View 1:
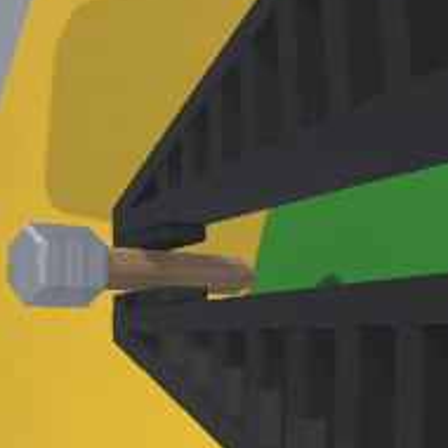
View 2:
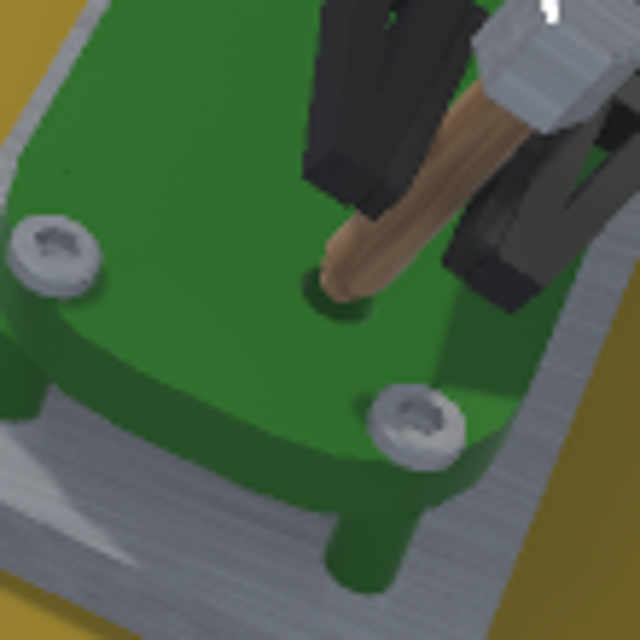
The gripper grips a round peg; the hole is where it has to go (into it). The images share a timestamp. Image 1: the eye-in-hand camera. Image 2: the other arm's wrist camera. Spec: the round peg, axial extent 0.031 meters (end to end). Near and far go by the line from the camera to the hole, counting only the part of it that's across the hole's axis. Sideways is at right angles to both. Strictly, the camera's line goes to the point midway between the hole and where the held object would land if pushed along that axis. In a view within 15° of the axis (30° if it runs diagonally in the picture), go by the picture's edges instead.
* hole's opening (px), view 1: (326, 295)
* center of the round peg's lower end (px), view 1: (249, 276)
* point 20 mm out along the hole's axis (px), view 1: (200, 237)
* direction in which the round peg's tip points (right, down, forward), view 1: [0.86, 0.00, 0.51]
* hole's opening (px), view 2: (339, 292)
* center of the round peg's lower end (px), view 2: (336, 287)
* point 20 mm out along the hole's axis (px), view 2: (420, 85)
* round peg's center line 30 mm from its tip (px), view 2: (590, 13)
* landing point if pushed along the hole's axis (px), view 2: (309, 356)
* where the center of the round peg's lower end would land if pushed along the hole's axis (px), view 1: (288, 294)
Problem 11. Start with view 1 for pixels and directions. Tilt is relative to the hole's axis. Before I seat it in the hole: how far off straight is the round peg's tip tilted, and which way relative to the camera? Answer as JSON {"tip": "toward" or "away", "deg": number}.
{"tip": "away", "deg": 7}
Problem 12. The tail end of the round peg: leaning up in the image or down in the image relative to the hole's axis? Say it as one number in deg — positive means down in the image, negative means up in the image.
14
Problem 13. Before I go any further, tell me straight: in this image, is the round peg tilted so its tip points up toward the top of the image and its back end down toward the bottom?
Yes
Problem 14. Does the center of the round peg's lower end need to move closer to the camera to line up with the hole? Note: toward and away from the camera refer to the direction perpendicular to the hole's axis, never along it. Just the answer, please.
yes
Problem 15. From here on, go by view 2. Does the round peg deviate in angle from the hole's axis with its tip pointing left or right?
left
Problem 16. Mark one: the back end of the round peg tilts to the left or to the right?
right
